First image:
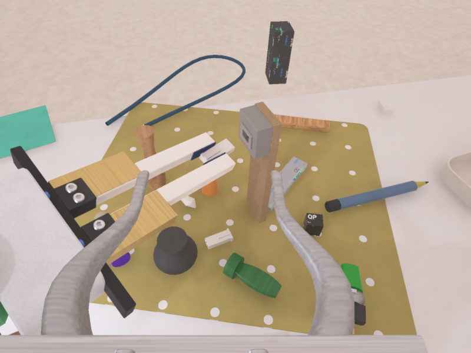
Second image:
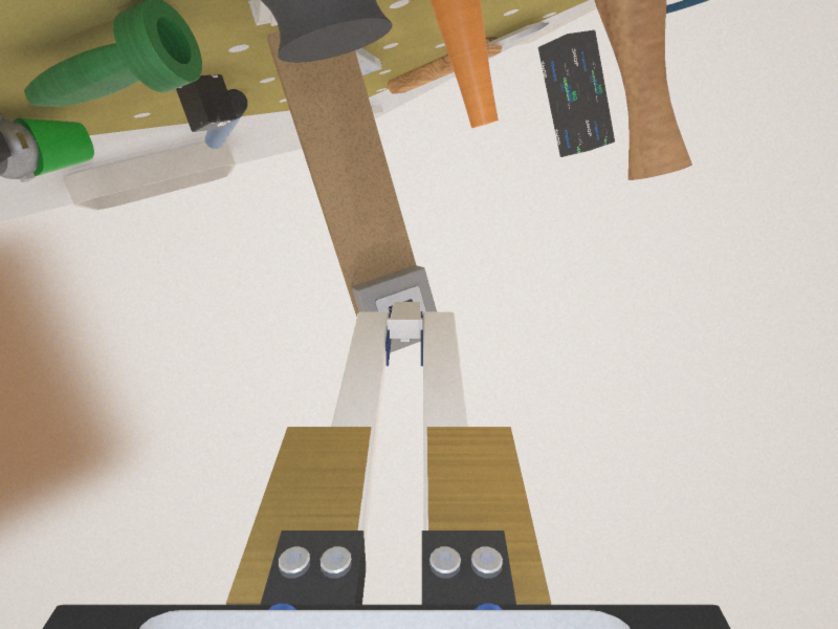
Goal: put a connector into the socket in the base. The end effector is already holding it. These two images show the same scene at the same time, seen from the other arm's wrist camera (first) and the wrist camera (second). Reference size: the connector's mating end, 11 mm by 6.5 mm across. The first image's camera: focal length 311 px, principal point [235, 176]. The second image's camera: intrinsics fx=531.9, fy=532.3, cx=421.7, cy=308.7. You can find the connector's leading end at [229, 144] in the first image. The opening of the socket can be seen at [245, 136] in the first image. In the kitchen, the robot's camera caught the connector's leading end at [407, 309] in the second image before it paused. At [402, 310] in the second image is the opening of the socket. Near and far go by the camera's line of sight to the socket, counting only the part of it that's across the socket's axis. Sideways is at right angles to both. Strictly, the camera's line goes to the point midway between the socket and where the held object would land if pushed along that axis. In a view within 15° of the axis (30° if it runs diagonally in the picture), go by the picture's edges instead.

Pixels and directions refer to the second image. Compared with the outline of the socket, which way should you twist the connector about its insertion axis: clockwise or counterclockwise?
Twist it counterclockwise.

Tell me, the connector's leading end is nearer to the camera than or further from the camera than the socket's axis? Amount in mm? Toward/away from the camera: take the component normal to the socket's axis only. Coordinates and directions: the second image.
3.3 mm nearer

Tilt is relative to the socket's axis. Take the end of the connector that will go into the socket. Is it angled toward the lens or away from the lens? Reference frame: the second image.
Away from the lens

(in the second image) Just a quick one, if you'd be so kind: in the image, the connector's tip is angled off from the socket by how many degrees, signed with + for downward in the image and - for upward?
-13.8°

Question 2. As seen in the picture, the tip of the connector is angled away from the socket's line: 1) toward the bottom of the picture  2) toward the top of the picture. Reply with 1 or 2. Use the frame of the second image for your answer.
2

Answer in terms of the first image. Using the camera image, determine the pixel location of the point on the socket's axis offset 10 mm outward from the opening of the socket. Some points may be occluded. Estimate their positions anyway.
[234, 139]

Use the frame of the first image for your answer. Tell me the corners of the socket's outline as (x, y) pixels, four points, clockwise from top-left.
[242, 128], [248, 137], [248, 143], [242, 135]

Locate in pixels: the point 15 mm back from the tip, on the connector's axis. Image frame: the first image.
[216, 153]

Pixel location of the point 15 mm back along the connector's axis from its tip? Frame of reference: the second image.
[406, 319]

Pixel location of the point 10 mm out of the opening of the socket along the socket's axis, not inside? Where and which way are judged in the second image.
[408, 314]

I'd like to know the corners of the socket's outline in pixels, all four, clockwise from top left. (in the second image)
[387, 307], [412, 298], [416, 313], [392, 322]

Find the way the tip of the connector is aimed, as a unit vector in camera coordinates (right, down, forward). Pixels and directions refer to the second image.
[0.00, -0.25, 0.97]

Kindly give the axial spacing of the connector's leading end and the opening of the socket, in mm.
14.9

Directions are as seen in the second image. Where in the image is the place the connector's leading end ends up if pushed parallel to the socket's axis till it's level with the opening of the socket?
[397, 304]

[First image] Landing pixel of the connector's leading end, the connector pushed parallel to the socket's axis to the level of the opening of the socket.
[246, 140]
